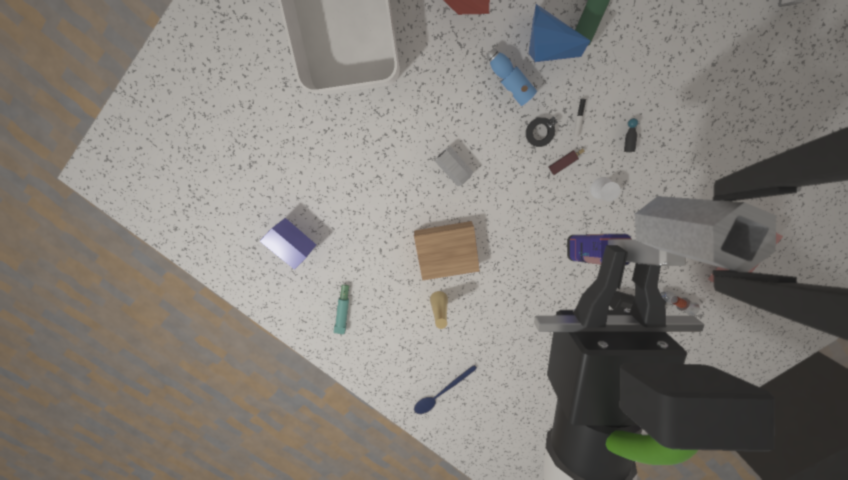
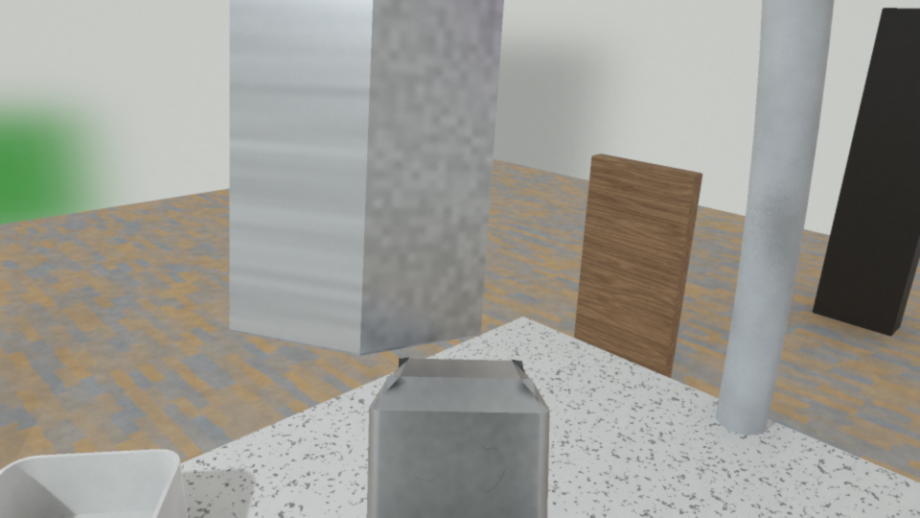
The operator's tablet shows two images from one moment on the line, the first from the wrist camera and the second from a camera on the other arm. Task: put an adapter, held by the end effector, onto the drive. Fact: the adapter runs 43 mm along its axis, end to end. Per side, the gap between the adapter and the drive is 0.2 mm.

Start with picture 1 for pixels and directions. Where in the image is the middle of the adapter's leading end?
[658, 223]
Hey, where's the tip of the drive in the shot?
[675, 252]
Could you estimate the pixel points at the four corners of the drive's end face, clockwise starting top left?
[664, 241], [686, 241], [686, 263], [664, 263]
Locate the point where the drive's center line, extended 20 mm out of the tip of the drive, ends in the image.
[710, 254]
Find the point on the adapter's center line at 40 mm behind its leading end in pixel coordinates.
[737, 237]
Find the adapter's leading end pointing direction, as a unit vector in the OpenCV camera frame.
[-0.04, -0.17, 0.98]
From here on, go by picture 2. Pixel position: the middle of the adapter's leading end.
[358, 315]
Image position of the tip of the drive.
[460, 367]
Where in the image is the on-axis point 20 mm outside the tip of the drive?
[465, 112]
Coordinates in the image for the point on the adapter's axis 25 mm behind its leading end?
[368, 52]
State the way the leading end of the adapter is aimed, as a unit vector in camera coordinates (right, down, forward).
[-0.06, 0.98, 0.18]
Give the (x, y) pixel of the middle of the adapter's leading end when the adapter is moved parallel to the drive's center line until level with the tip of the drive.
[358, 343]
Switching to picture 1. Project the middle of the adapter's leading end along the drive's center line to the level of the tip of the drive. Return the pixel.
[654, 223]
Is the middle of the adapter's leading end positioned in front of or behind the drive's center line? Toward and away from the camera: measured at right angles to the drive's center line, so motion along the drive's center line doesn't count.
in front
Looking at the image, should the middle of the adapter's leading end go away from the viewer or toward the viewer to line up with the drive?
away
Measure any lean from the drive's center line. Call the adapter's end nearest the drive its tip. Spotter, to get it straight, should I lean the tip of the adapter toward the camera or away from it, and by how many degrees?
Away from the camera, 2°
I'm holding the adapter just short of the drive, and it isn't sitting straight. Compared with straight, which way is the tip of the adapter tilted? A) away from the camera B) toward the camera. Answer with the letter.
B
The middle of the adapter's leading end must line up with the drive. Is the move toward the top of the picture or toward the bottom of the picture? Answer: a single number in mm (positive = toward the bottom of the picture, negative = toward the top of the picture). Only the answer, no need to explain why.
13.8
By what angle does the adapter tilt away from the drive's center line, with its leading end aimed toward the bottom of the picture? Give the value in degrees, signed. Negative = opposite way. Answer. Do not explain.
-10
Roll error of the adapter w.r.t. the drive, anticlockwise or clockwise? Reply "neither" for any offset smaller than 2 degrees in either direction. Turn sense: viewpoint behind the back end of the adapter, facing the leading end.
clockwise
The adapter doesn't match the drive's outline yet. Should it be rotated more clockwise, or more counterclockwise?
It should be rotated more counterclockwise.
